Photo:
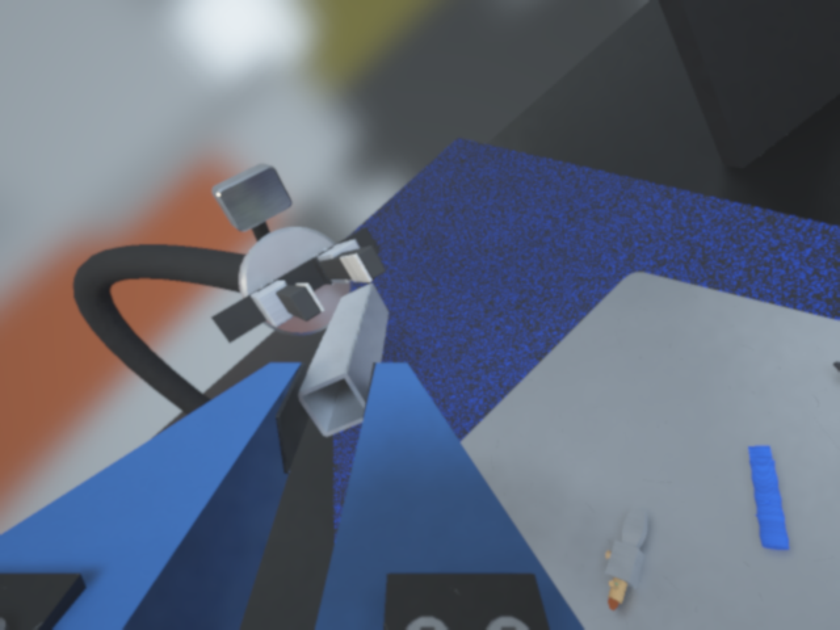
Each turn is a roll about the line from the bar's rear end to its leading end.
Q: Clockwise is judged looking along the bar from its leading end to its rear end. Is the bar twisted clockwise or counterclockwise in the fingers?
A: clockwise
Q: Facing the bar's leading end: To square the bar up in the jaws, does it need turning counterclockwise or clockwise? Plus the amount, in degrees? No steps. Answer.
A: counterclockwise, 26°
